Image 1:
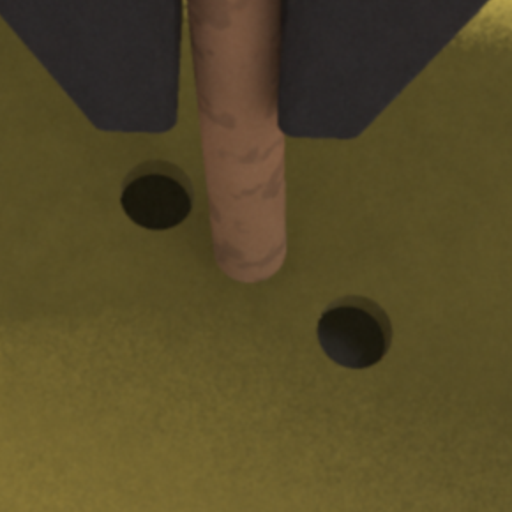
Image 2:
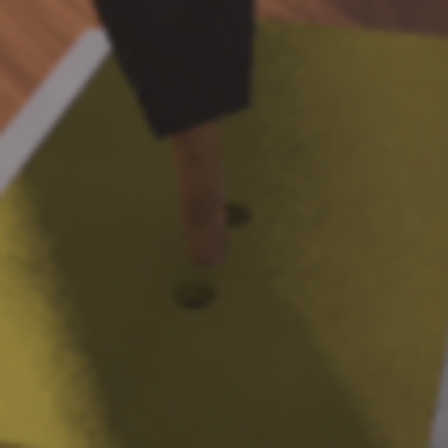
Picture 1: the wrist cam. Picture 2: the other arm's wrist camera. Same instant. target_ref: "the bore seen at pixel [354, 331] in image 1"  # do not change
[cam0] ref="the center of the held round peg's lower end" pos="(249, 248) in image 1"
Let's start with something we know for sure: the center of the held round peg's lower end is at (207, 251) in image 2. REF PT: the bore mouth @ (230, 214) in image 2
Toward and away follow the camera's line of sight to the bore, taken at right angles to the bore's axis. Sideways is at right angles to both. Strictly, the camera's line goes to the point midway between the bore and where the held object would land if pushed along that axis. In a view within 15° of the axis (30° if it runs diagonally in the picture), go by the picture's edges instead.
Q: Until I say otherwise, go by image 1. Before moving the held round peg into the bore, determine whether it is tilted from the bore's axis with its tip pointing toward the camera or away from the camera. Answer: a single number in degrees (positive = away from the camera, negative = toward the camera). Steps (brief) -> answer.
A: Tip at (249, 248)
30 mm back along its center line: (235, 27)
If it were straight, that would be at (305, 86)
The difference has a component of 26.7 px away from the camera
At about 16.92 px/mm, that's 26.7 / 16.92 = 1.6 mm
Its back end leans asin(1.6 / 30) = 3° that way, so its tip points toward the camera
Answer: -3
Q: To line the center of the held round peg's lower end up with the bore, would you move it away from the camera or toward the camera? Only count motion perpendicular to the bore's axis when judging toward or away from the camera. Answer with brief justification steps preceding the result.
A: Image 1: tip at (249, 248), bore at (354, 331)
Image 2: tip at (207, 251), bore at (230, 214)
Let g be the gap along the axis, d the offset away from image 1's camera, and s the offset to the right in image 1
s ≈ -9.1 mm
In image 1 it looks 0.8 mm out along the axis: 0.29 g + 0.95 d + 0.13 s = 0.8
In image 2 it looks -4.4 mm out along the axis: 0.83 g + 0.05 d + 0.55 s = -4.4
Solving: g = 0.6 mm, d = 1.9 mm
Answer: Toward
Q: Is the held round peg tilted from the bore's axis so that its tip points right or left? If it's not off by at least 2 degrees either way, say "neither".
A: Right
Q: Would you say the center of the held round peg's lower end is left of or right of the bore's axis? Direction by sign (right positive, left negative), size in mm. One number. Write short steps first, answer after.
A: Tip at (249, 248), bore at (354, 331)
Gap along the axis ≈ 0.6 mm
Pushed straight in, it lands at (249, 251)
Its miss has a component of 130.1 px left
Scale that way ≈ 14.26 px/mm
Offset = 130.1 / 14.26 = 9.1 mm
Answer: -9.1
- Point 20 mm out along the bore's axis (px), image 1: (408, 248)
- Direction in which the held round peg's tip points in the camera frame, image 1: [0.03, 0.47, 0.88]
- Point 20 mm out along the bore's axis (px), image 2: (230, 71)
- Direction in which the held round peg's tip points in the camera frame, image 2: [0.07, 0.72, 0.69]
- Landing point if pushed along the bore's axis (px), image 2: (207, 255)
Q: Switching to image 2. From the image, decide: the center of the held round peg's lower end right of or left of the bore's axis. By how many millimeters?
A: Left, 2.8 mm
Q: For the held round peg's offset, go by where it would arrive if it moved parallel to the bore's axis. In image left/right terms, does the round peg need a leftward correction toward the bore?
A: No
